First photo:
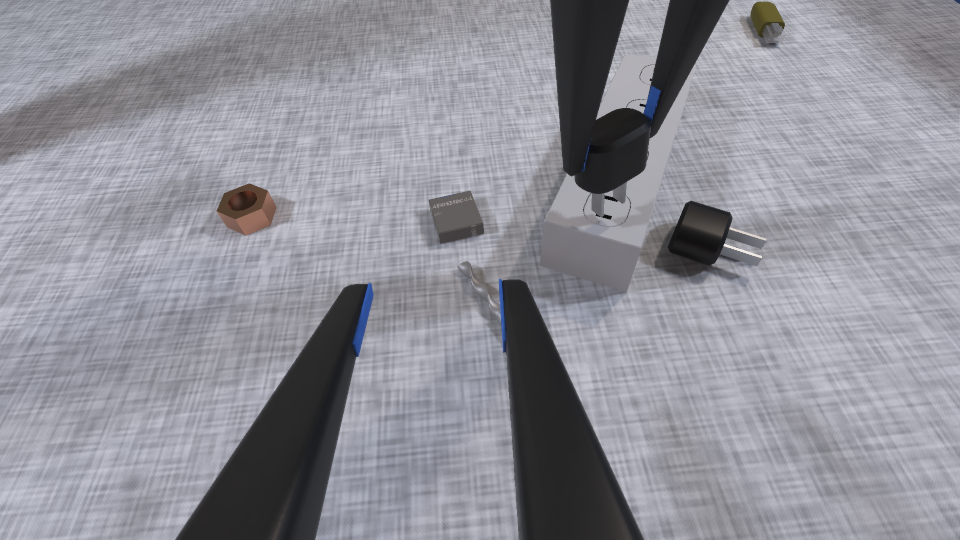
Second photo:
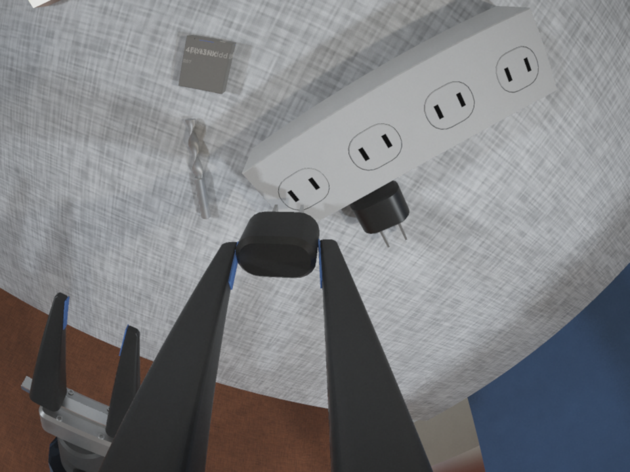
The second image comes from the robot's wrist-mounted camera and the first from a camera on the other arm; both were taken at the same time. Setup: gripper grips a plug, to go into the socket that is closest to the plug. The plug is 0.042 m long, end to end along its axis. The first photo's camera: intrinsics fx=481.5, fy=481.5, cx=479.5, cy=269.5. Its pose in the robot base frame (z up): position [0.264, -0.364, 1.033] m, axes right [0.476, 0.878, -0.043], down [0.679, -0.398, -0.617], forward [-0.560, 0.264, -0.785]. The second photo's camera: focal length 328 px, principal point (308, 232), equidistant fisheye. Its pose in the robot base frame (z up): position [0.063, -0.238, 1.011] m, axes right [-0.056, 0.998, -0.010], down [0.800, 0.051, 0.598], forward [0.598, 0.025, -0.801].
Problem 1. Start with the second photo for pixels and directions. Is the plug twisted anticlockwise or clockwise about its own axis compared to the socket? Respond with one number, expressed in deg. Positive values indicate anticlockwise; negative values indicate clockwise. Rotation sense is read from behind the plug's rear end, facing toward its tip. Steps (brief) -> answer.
Across its tip, its midline runs from (275, 209) to (304, 210)
Matched to the socket, that would run from (278, 216) to (301, 203)
So it's rolled about 33° clockwise
Answer: -33

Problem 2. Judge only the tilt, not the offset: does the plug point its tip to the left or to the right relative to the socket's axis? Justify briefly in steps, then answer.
Tip at (289, 210)
30 mm back along its center line: (279, 243)
If it were straight, that would be at (285, 249)
The difference has a component of 6.4 px to the left
At about 2.41 px/mm, that's 6.4 / 2.41 = 2.7 mm
Its rear end leans asin(2.7 / 30) = 5° that way, so its tip points to the right
Answer: Right

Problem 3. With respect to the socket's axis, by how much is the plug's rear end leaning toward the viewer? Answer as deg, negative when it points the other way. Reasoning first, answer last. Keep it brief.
Tip at (289, 210)
30 mm back along its center line: (279, 243)
If it were straight, that would be at (285, 249)
The difference has a component of 5.0 px toward the viewer
At about 1.86 px/mm, that's 5.0 / 1.86 = 2.7 mm
Its rear end leans asin(2.7 / 30) = 5° that way, so its tip points away from the viewer
Answer: 5

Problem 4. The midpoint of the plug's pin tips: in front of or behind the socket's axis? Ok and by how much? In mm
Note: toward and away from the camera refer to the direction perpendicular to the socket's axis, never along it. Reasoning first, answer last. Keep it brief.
The second photo: tip at (289, 210), socket at (303, 189)
The first photo: tip at (608, 206), socket at (607, 207)
Let g be the gap along the axis, d the offset away from the second photo's camera, and s the offset to the right in the second photo
s ≈ -6.1 mm
In the second photo it looks 10.1 mm out along the axis: 0.49 g + 0.87 d + 0.03 s = 10.1
In the first photo it looks 0.2 mm out along the axis: 0.73 g - 0.49 d + 0.48 s = 0.2
Solving: g = 8.9 mm, d = 6.8 mm
Answer: Behind, 6.8 mm
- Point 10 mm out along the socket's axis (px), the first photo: (610, 191)
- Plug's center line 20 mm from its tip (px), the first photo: (610, 171)
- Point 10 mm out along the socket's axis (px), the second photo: (303, 200)
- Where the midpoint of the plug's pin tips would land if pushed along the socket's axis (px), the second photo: (290, 200)
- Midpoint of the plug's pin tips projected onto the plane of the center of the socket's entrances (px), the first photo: (605, 220)
